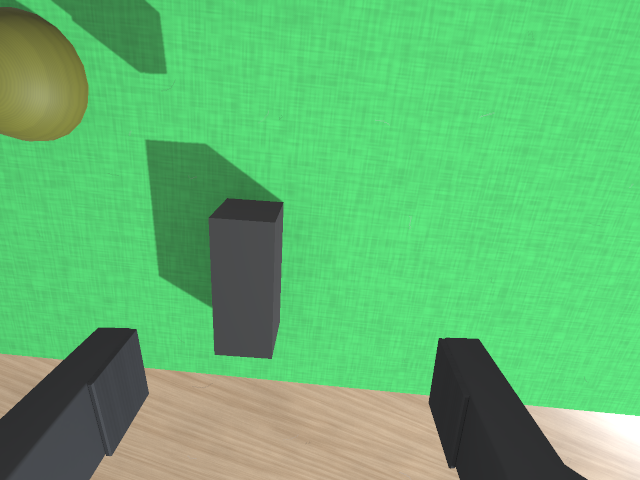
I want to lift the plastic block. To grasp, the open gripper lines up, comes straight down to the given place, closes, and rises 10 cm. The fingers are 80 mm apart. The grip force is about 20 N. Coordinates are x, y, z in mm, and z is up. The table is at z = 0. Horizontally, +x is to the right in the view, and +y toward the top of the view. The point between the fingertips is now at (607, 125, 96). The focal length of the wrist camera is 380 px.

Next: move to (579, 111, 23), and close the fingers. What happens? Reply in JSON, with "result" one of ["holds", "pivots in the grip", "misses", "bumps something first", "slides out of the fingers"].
{"result": "holds"}

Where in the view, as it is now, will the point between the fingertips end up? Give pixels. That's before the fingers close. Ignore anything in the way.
(245, 283)
